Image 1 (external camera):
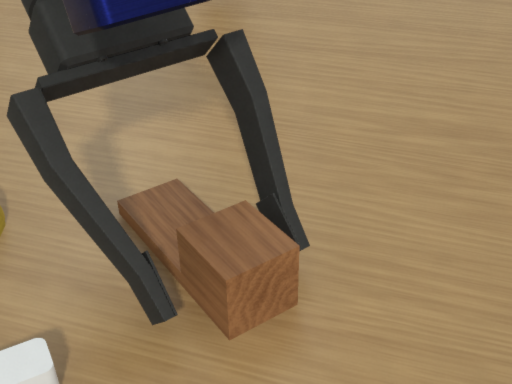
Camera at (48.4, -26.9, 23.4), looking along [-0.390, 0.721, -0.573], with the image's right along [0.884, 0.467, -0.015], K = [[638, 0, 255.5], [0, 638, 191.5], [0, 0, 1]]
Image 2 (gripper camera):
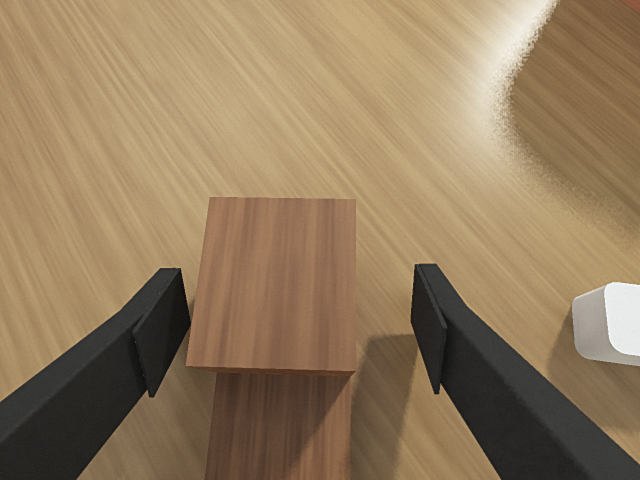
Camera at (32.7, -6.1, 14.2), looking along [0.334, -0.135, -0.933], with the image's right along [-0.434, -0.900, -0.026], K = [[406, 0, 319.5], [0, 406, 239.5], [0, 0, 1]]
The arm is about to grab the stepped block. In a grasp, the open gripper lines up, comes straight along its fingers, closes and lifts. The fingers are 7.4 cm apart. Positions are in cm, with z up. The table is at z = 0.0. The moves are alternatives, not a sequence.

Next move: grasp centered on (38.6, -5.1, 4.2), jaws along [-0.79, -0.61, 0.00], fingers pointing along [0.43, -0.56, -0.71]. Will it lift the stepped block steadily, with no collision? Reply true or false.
false

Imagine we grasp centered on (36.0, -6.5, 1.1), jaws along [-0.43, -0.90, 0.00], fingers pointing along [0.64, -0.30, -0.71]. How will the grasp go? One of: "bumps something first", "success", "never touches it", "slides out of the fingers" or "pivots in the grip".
success

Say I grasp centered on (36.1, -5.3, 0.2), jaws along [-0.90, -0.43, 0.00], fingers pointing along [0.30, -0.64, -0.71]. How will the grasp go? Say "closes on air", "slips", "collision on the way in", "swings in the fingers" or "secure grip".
collision on the way in

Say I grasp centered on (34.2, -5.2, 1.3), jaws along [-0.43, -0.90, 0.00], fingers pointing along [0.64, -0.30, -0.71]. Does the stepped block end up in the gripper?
Yes.

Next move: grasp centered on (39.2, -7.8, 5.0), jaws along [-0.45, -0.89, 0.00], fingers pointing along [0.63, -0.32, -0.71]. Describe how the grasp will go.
The fingers miss it, and close on air.

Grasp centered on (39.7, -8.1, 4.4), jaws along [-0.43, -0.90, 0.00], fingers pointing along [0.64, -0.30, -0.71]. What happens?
The fingers miss it, and close on air.

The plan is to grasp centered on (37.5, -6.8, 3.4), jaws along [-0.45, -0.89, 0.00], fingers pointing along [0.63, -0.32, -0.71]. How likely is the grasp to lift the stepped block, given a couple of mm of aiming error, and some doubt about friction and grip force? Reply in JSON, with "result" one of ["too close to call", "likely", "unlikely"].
{"result": "likely"}
